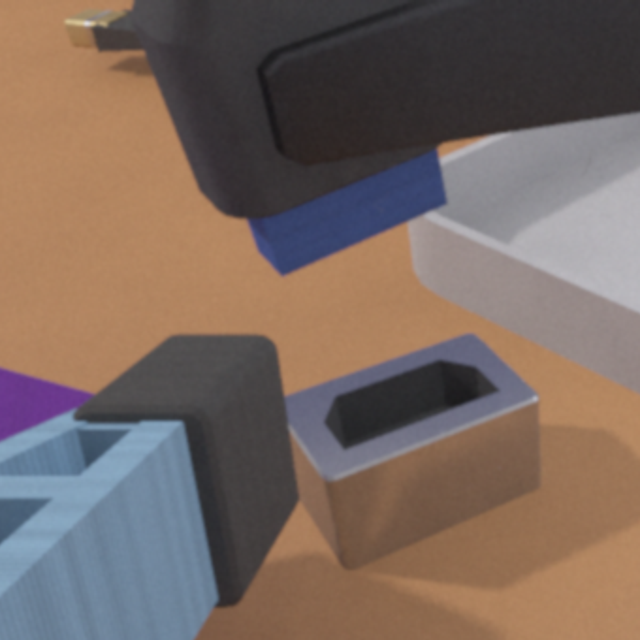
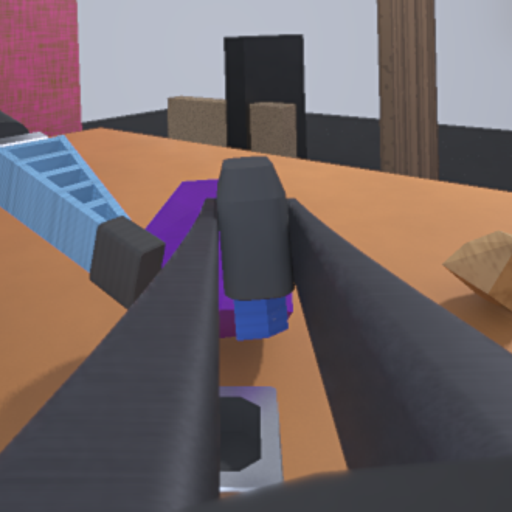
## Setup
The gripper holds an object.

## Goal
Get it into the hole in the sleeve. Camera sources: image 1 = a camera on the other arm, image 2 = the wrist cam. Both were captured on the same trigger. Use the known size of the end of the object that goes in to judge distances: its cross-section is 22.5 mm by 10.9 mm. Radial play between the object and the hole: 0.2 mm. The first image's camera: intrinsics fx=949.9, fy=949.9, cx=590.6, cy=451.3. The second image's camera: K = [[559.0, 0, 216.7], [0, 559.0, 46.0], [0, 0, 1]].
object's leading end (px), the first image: (347, 221)
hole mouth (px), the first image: (406, 397)
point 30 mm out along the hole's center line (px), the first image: (376, 191)
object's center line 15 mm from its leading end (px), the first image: (315, 105)
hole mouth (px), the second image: (234, 430)
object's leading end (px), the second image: (259, 317)
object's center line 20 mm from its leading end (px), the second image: (251, 224)
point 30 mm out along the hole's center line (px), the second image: (230, 295)
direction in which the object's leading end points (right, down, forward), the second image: [0.08, 0.99, -0.09]
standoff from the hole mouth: 24.1 mm
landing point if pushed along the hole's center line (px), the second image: (263, 424)
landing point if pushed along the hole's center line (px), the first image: (374, 380)

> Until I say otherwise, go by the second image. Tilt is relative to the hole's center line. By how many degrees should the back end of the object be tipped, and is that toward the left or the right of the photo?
3°, toward the right.

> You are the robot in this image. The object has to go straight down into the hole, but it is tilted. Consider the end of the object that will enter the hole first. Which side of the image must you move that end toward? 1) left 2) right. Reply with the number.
1

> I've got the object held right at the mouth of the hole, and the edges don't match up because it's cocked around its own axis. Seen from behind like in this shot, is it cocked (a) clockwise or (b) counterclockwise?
b

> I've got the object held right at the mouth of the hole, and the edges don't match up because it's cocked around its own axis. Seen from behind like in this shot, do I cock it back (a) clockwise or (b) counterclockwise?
a

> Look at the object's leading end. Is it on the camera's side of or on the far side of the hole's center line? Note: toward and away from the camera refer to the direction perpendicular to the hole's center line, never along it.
far side

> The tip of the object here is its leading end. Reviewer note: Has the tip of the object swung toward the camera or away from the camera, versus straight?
The tip has swung 6° toward the camera.

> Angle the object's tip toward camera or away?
away

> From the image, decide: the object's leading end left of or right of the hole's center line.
right

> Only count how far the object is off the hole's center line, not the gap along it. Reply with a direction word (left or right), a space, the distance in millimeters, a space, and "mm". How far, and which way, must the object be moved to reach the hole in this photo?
left 6.2 mm

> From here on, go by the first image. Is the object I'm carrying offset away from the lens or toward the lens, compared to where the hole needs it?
It's offset away from the lens.

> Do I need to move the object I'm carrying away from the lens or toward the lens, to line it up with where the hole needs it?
I need to move it toward the lens.
